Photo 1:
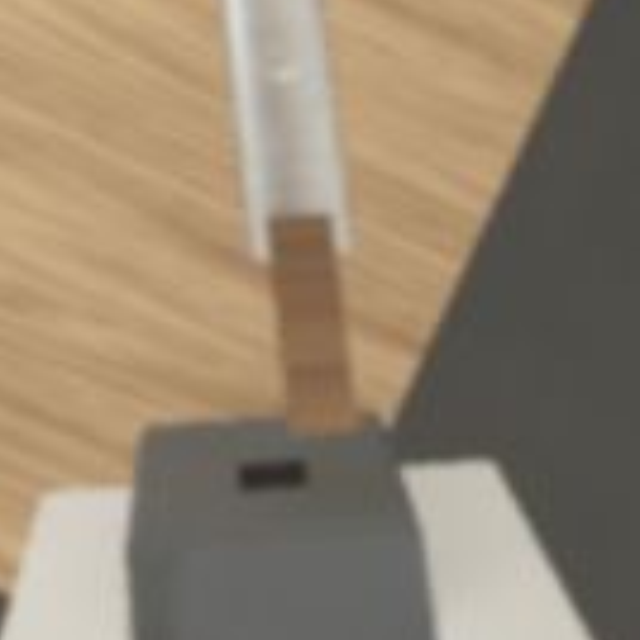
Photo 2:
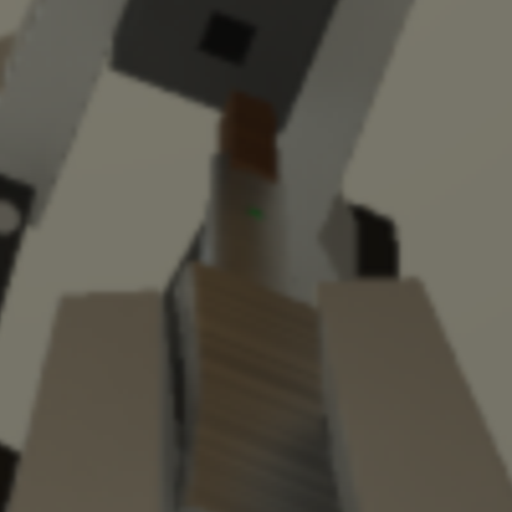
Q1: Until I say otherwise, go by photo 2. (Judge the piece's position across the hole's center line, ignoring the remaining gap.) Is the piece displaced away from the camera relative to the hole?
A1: Yes
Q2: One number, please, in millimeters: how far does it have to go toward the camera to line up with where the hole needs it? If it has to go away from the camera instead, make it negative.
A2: +6.0 mm
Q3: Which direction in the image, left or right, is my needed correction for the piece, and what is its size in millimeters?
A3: Left, 2.1 mm
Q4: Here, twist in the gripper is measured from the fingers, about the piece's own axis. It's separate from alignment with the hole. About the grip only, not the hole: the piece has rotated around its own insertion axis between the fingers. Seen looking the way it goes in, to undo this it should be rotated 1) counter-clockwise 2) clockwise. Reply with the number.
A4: 1
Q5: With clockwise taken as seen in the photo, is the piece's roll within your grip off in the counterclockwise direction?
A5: No
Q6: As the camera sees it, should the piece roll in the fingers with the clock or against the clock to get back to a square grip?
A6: against the clock
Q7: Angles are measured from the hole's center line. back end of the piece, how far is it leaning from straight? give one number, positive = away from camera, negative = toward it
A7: -3.8°
